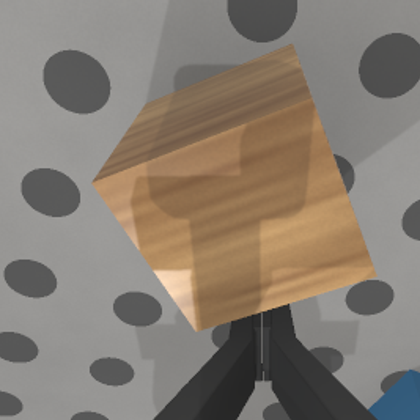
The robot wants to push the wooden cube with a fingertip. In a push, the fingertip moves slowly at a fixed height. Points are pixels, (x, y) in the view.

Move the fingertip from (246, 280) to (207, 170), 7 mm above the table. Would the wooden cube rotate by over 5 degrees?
Yes
